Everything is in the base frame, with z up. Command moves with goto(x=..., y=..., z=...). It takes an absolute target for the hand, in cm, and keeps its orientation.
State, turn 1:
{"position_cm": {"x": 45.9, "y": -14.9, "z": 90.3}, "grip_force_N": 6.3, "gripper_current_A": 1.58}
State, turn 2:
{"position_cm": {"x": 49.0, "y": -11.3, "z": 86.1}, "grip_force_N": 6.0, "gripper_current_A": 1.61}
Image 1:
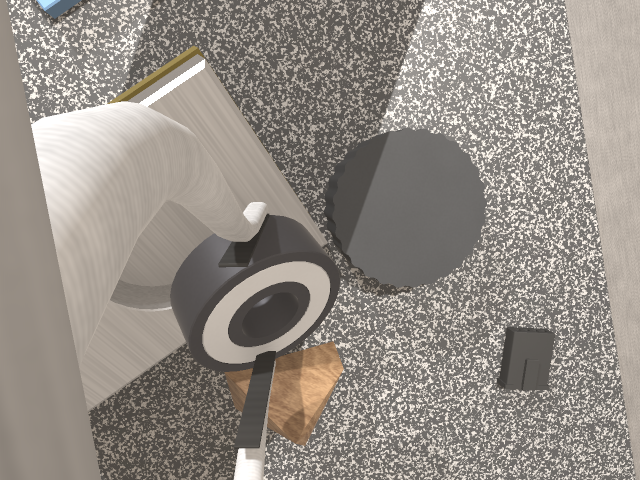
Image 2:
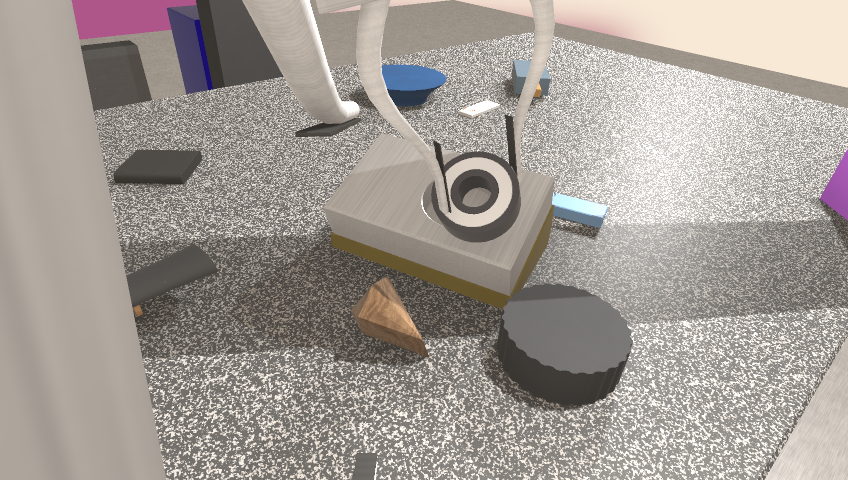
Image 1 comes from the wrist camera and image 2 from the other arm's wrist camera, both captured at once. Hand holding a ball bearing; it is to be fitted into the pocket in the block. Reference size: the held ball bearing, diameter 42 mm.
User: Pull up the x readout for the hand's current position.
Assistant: 49.0 cm
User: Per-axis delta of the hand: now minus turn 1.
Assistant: {"x": 3.1, "y": 3.6, "z": -4.2}
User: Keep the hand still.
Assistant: goto(x=49.0, y=-11.3, z=86.1)
